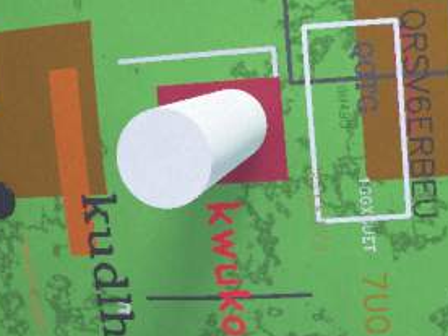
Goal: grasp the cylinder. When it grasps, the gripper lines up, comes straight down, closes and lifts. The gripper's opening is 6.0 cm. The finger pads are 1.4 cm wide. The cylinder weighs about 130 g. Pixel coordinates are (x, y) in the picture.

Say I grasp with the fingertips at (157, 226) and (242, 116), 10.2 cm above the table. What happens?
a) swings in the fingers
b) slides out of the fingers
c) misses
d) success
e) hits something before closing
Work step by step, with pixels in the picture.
Way in: clear.
The fingers overlap it by 1.7 cm from their tips.
Width at the pads: 3.7 cm
Once gripped, the pads press on it about 15° from head-on.
Weight: about 130 g
Center of mass: (203, 138), 1.3 cm horizontally from the middle of where it's gripped
The pads can hold that.
Answer: d
